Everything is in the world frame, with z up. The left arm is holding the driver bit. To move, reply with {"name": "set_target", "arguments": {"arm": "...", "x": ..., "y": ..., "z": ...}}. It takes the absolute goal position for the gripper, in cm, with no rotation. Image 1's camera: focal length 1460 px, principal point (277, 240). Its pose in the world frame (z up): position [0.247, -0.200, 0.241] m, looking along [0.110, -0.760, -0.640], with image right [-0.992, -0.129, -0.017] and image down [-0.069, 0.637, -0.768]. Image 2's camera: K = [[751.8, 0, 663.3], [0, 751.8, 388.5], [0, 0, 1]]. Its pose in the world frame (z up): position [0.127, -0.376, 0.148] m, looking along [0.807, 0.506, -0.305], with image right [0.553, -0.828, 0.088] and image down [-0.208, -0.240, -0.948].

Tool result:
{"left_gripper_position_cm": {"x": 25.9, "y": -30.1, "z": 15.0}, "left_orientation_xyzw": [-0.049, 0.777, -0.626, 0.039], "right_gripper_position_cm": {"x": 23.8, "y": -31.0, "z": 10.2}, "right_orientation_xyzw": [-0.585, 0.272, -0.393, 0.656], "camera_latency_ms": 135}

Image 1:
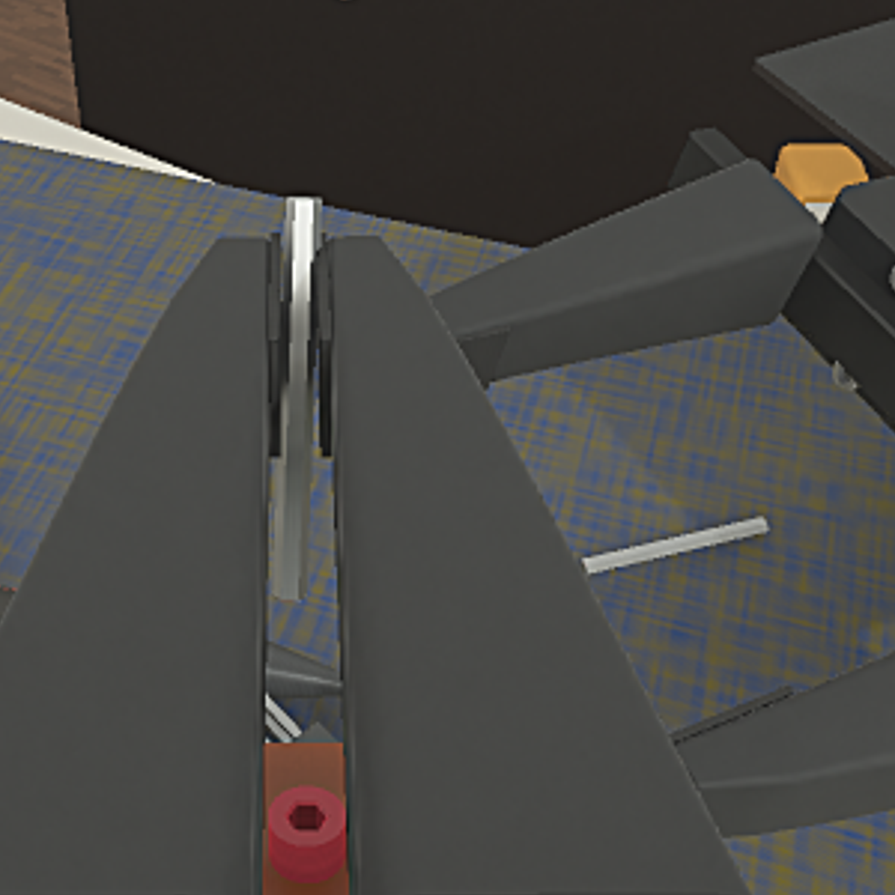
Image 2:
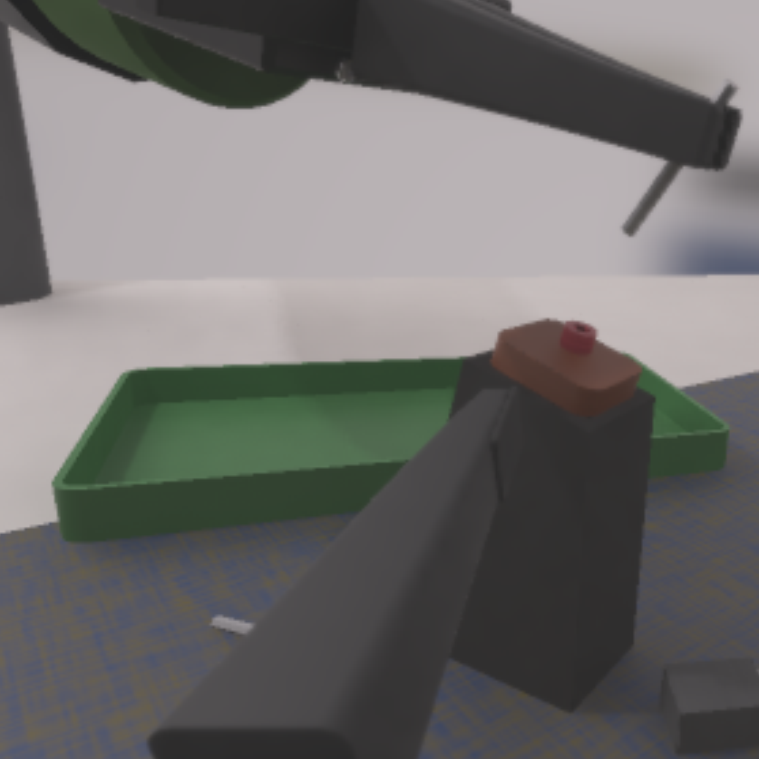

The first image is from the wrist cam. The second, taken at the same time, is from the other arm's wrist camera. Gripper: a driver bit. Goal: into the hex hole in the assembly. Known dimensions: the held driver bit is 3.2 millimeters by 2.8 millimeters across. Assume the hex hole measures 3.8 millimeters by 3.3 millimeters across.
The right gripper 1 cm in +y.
{"name": "set_target", "arguments": {"arm": "right", "x": 23.8, "y": -30.0, "z": 10.2}}
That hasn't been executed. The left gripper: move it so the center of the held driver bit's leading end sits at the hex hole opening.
{"name": "set_target", "arguments": {"arm": "left", "x": 25.6, "y": -29.2, "z": 12.8}}
